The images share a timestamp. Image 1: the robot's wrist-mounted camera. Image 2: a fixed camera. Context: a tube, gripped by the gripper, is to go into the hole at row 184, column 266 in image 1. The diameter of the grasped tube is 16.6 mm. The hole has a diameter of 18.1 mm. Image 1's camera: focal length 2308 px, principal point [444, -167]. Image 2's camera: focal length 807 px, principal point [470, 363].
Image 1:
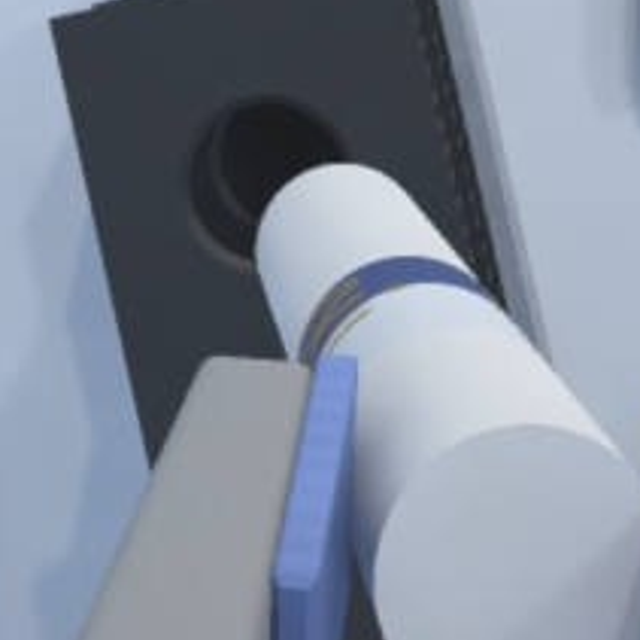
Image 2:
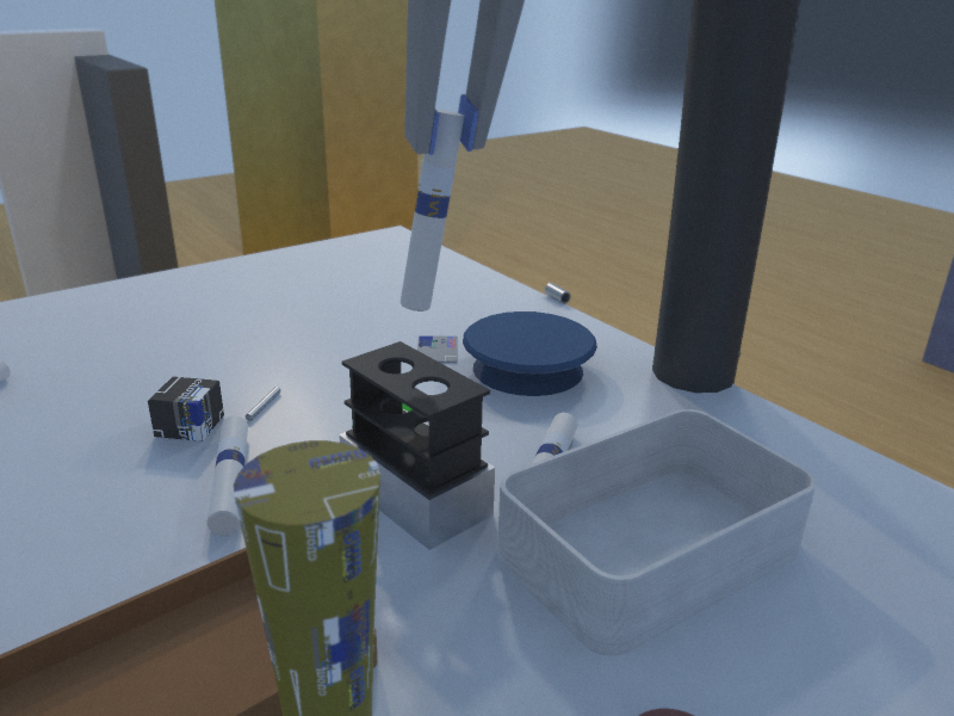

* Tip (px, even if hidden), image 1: [340, 247]
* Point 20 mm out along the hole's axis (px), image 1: [244, 210]
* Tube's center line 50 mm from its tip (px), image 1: [404, 361]
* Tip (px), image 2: [415, 306]
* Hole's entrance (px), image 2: [396, 365]
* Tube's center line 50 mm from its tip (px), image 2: [430, 215]
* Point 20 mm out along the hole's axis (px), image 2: [395, 332]
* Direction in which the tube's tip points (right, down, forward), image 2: [-0.18, 0.91, 0.37]
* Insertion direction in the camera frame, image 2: [-0.02, 0.89, 0.45]
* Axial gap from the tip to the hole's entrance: 34 mm
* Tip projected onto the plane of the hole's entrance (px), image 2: [415, 362]
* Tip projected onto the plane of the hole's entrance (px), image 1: [366, 197]
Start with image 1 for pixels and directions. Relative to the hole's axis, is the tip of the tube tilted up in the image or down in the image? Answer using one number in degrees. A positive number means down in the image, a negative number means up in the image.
-1
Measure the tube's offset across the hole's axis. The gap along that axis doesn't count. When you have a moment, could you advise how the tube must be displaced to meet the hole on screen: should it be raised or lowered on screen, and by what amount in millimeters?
Raised, 1 mm
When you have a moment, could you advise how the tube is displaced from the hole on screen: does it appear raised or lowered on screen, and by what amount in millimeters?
Lowered, 1 mm
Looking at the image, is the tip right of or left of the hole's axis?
Right
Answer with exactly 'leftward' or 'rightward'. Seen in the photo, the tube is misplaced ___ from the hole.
rightward
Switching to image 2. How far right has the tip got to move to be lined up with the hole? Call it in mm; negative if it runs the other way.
-11
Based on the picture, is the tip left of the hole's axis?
No
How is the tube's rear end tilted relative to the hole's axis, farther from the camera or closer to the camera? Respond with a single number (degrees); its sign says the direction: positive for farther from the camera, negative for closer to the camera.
4
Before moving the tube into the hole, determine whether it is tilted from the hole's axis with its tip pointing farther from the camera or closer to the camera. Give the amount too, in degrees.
Closer, 4 degrees
